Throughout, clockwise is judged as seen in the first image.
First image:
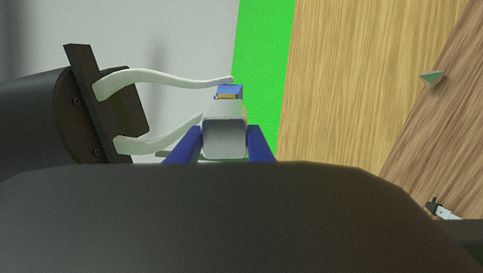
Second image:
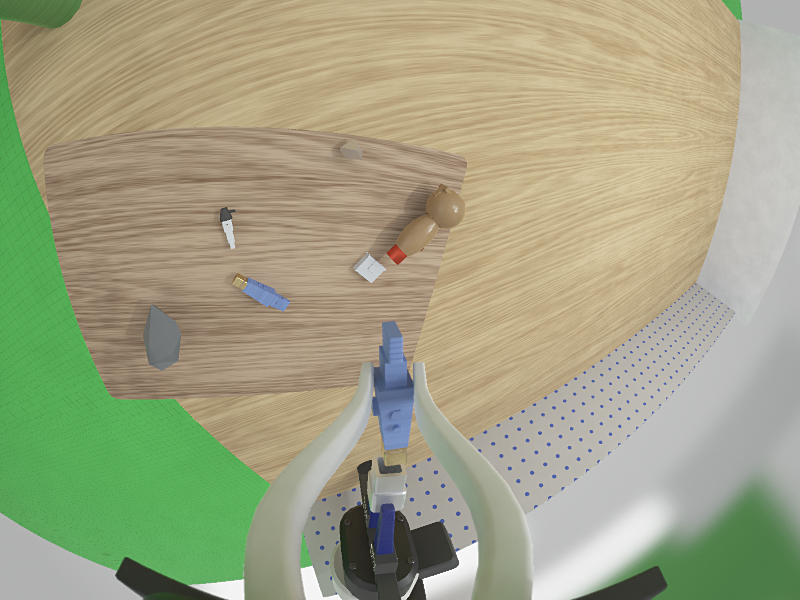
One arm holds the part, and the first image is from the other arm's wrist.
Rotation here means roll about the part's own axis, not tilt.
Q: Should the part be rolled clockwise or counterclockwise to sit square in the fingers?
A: Counterclockwise
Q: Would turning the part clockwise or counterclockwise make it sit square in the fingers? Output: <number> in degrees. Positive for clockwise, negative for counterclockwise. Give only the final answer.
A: -12
